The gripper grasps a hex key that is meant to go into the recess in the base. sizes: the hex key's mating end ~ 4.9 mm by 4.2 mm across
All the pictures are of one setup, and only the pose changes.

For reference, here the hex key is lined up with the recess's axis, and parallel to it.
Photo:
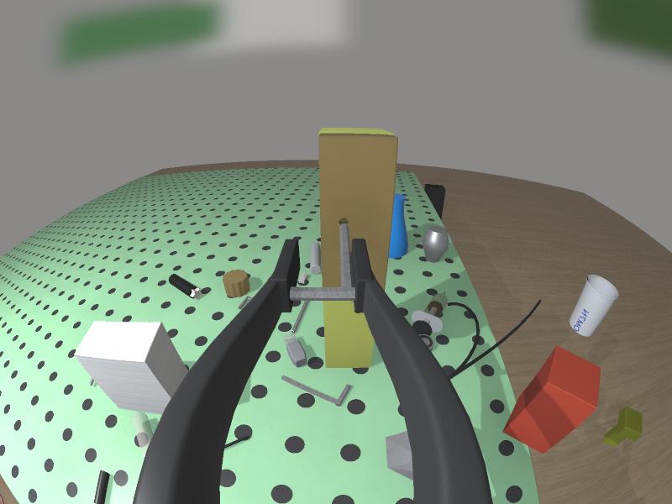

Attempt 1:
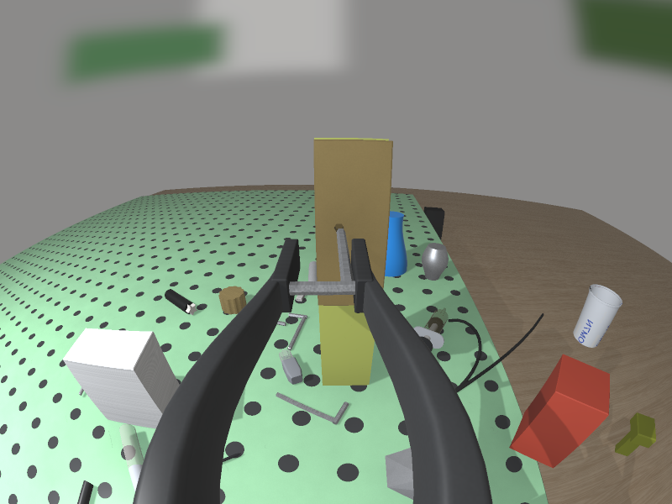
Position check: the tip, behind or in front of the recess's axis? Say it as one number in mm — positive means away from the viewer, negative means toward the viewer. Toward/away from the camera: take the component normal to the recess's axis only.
1
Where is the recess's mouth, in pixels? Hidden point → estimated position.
(339, 227)
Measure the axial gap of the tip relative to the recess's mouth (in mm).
3 mm

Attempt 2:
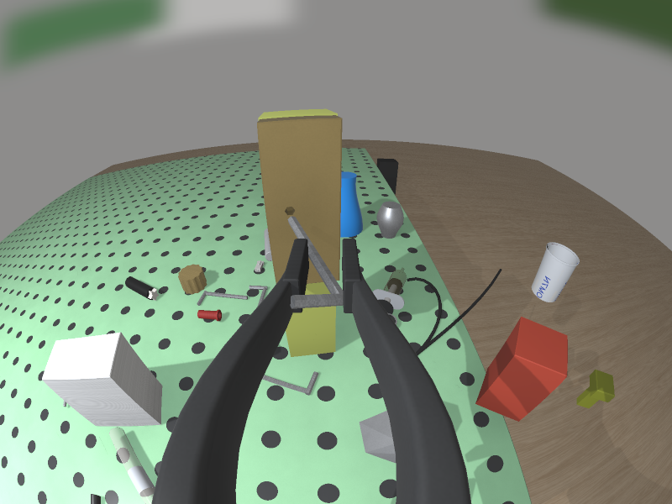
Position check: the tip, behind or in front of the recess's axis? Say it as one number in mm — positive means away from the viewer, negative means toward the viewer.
3
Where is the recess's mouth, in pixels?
(289, 210)
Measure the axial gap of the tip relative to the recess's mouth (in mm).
5 mm

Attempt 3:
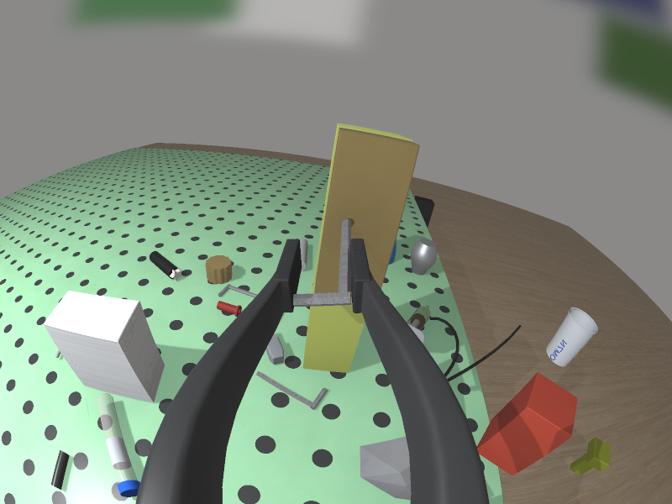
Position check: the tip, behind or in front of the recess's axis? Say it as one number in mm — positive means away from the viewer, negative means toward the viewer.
-1
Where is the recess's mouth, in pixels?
(349, 222)
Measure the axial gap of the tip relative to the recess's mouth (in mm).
1 mm

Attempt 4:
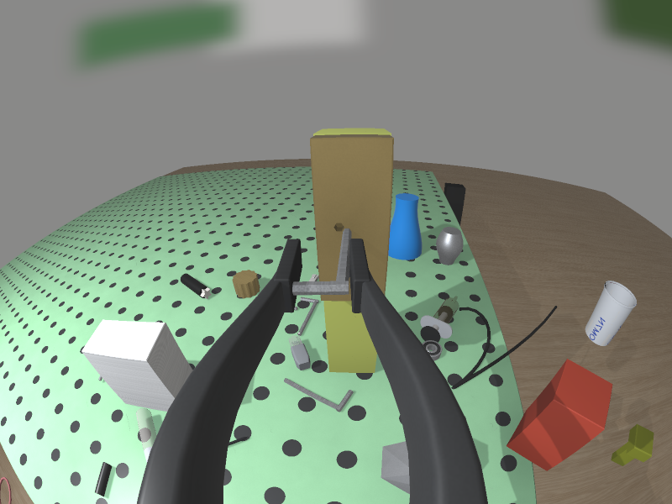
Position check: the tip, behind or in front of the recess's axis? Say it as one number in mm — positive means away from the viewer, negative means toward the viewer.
2
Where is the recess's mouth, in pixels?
(339, 227)
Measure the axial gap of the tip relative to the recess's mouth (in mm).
0 mm

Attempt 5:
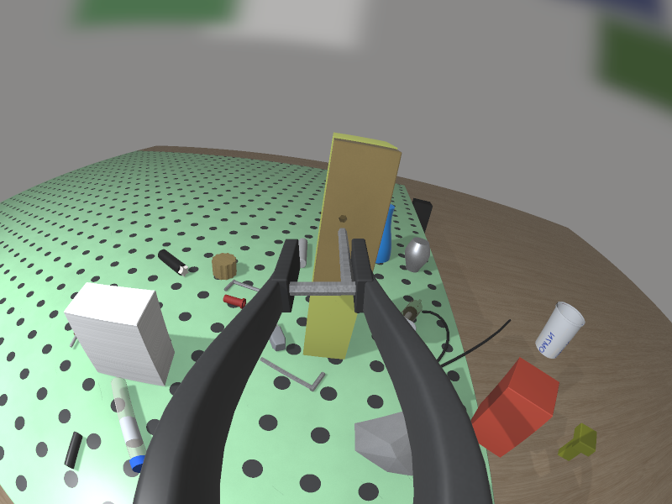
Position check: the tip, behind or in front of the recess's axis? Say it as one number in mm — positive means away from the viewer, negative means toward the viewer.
-3
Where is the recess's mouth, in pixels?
(343, 218)
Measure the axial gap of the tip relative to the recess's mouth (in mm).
26 mm

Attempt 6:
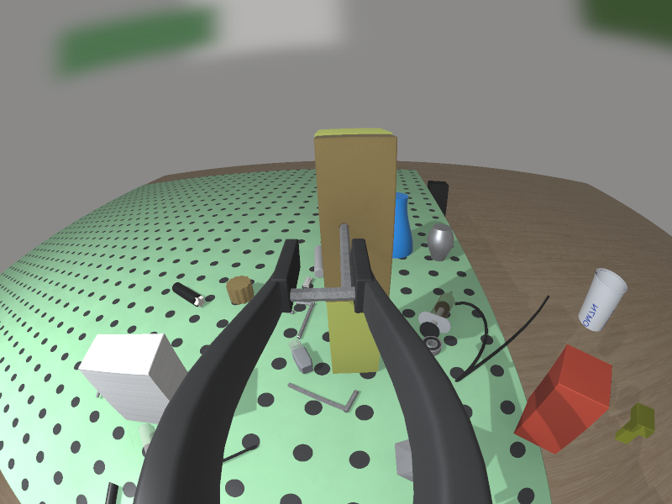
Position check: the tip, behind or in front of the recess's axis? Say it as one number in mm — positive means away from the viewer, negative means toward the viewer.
0
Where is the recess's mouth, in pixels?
(344, 227)
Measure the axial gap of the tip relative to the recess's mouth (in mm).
0 mm

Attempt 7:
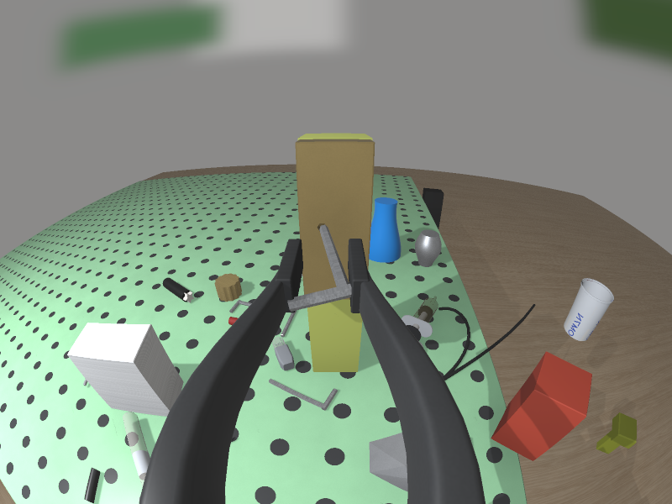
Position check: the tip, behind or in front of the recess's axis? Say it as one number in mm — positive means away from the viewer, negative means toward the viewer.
-2
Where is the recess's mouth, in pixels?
(322, 227)
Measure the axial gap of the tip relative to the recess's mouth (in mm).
7 mm
